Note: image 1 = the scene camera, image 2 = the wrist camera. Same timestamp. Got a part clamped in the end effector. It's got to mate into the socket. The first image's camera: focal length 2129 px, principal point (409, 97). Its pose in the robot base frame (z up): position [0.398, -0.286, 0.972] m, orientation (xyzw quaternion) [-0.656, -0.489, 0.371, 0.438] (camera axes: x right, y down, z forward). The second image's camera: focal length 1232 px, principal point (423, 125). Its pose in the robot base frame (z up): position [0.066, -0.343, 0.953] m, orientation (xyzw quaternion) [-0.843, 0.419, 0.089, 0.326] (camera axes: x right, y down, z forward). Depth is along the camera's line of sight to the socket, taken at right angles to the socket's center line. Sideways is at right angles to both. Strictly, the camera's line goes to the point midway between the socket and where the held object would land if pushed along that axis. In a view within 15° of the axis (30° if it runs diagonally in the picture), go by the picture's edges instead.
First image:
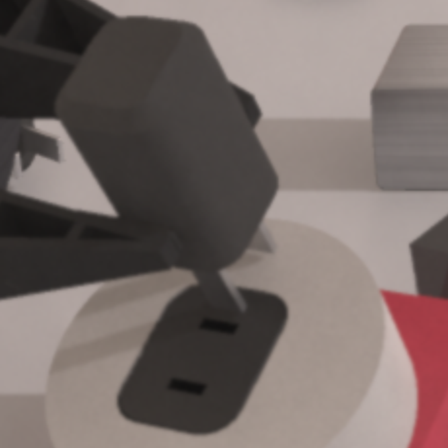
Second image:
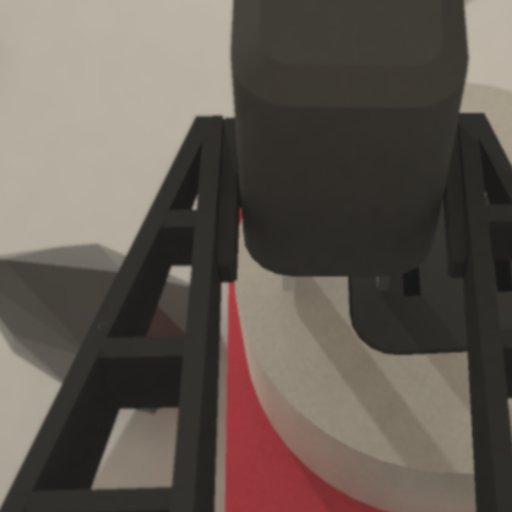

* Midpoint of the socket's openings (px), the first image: (202, 356)
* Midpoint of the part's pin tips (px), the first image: (245, 278)
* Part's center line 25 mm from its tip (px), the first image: (195, 189)
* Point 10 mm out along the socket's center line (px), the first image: (183, 320)
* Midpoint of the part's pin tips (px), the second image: (335, 270)
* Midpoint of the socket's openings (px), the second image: (456, 270)
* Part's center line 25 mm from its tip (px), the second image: (340, 174)
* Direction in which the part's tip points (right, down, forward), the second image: [-0.09, 0.56, 0.83]
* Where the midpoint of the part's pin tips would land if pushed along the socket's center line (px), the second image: (335, 272)
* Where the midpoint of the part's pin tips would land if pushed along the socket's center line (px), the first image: (246, 279)
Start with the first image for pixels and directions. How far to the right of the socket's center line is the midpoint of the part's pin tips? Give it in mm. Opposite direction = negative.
13
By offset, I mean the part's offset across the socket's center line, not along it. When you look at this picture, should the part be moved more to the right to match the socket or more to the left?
left
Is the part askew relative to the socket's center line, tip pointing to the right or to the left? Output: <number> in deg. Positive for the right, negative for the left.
2
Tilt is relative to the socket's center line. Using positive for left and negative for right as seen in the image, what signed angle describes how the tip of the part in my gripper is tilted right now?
-2°
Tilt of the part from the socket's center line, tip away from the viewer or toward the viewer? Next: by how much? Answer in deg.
Away, 1°
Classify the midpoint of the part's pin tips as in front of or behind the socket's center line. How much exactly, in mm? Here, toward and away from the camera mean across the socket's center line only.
Behind, 11 mm
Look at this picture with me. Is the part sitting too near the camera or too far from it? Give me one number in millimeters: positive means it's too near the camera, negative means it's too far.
-11 mm
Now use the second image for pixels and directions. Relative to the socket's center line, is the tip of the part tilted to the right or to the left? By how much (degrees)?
Left, 2°
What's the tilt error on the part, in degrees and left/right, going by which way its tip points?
2° left
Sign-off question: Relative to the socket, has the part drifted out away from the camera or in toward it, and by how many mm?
In toward the camera, 1 mm
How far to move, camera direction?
1 mm away from the camera.
